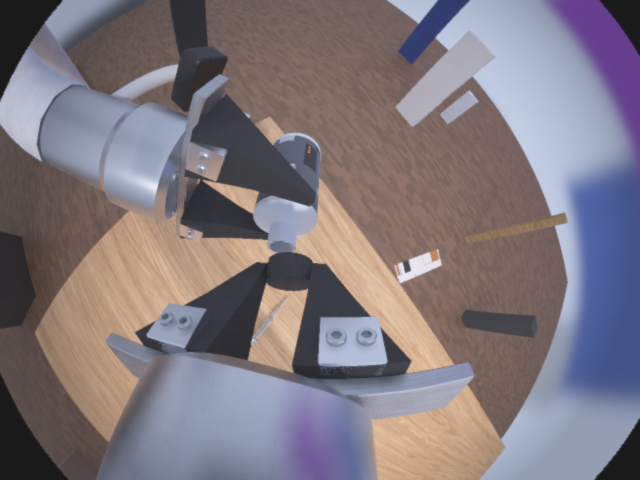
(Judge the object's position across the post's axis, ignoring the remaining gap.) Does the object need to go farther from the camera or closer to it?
Farther from the camera, by 8 mm.
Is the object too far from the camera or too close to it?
Too close to the camera, by 8 mm.
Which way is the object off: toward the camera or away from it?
Toward the camera, 8 mm.
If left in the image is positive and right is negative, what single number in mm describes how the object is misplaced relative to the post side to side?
-6 mm
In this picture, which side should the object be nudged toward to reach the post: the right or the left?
It should be nudged toward the left.
